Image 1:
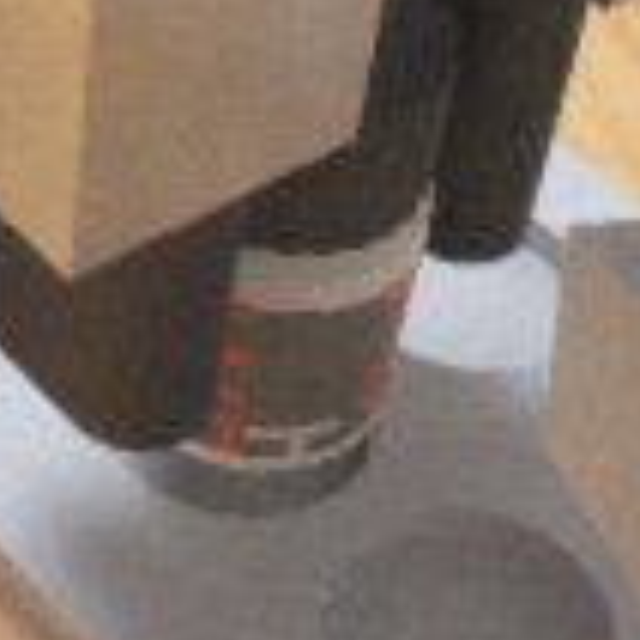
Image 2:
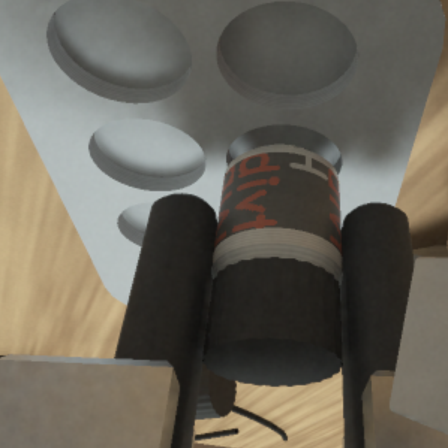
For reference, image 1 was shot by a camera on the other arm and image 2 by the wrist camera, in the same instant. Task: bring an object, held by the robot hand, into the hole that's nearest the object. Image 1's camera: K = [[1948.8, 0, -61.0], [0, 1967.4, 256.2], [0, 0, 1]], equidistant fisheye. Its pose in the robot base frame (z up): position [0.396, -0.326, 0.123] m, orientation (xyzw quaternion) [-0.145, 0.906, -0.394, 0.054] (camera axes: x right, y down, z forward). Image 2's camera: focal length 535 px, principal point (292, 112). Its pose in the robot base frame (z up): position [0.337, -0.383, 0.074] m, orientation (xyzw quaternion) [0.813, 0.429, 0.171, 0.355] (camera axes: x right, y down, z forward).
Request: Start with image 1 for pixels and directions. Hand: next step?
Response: It's lined up and straight, so push it straight in.
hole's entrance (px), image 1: (237, 406)
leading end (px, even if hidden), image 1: (247, 382)
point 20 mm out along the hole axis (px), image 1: (270, 220)
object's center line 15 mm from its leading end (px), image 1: (272, 242)
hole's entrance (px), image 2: (284, 163)
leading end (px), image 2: (282, 173)
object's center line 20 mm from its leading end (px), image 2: (277, 269)
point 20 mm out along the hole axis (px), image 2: (279, 254)
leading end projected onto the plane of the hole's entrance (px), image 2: (282, 162)
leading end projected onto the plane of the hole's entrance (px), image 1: (242, 406)
